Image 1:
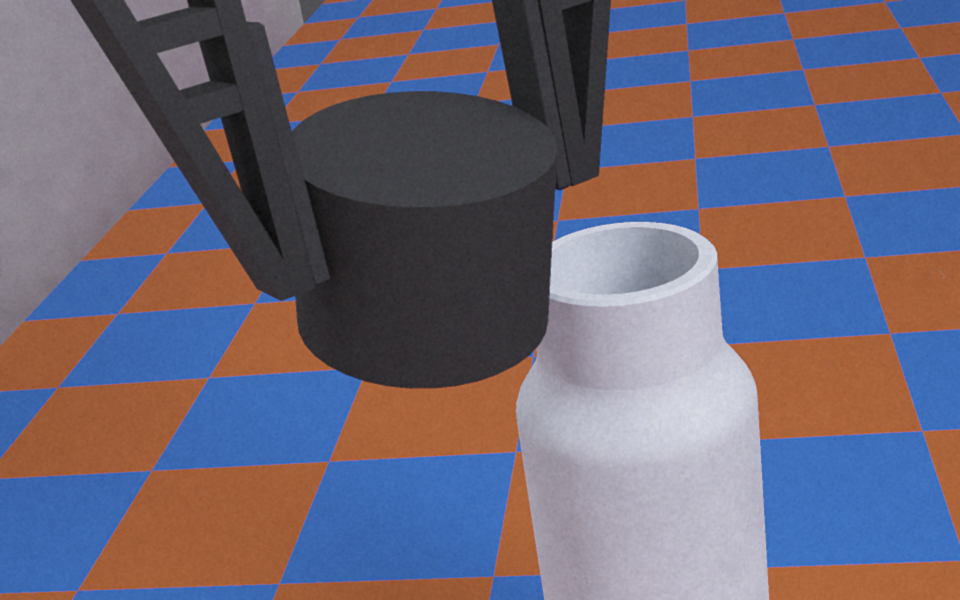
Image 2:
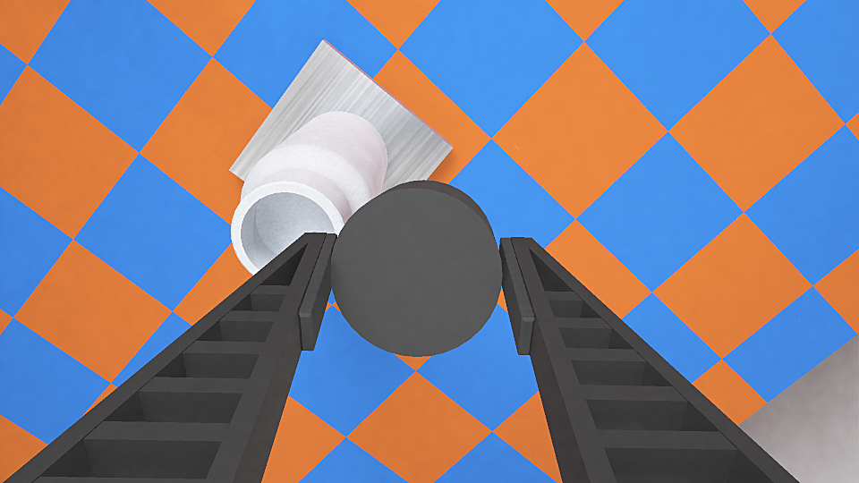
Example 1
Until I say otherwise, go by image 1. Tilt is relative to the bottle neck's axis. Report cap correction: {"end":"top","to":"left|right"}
{"end":"top","to":"left"}
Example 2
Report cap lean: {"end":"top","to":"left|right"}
{"end":"top","to":"right"}
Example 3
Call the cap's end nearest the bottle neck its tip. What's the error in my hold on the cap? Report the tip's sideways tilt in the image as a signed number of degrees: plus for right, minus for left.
-9°
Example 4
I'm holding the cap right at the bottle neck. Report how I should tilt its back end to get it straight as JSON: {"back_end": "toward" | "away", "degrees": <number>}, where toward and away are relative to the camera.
{"back_end": "away", "degrees": 6}
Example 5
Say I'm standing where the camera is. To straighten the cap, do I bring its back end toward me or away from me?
Away
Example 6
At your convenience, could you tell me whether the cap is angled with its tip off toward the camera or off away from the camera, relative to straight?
Away
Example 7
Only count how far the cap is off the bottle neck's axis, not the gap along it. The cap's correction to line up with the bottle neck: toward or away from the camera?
Away
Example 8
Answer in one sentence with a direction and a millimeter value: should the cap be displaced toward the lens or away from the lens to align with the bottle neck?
It should be displaced 17 mm away from the lens.
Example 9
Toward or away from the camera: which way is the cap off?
Toward the camera
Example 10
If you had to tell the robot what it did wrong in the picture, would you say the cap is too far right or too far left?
I'd say it's too far left.
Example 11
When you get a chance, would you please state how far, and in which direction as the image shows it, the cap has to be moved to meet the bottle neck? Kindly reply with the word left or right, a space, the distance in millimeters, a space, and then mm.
right 30 mm
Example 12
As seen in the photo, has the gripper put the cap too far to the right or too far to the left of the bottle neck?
It has put it too far to the left.
